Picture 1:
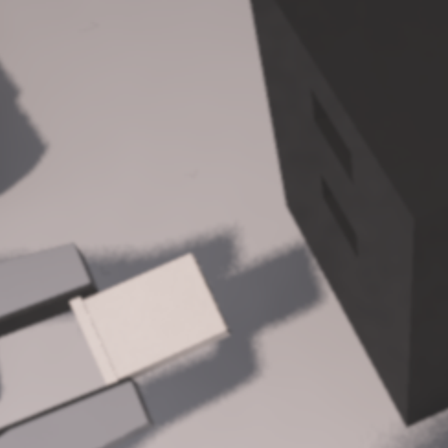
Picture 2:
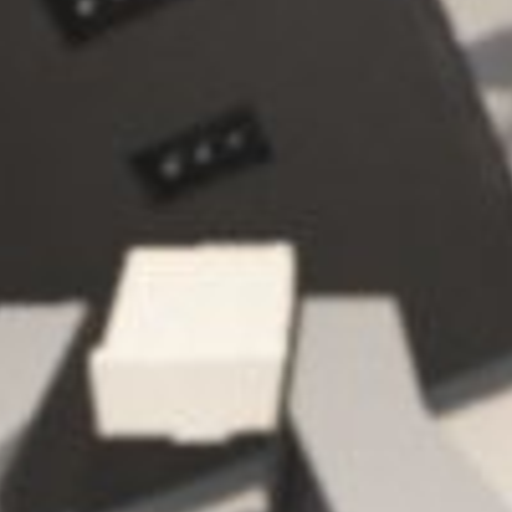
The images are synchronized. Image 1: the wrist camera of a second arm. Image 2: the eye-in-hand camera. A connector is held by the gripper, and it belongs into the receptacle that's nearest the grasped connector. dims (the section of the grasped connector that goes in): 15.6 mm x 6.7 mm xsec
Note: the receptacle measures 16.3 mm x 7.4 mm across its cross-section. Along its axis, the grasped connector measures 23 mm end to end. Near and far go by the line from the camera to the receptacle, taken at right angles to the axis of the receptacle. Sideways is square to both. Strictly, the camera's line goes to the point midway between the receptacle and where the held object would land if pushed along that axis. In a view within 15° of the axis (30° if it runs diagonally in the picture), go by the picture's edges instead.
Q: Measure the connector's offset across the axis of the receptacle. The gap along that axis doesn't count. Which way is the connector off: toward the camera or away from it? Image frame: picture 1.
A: Away from the camera, 3.5 mm.
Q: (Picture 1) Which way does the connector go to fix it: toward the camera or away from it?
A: Toward the camera, 3.5 mm.
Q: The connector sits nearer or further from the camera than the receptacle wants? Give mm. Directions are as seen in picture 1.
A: Further, 3.5 mm.
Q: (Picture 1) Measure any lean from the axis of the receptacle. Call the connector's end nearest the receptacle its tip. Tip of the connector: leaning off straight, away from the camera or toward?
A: Toward
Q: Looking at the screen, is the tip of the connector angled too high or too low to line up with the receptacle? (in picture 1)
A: Too high
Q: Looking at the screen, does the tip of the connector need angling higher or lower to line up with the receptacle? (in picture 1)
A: Lower
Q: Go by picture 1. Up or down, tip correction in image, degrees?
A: Down 2.9°
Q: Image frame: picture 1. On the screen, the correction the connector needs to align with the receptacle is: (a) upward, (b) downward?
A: (a) upward
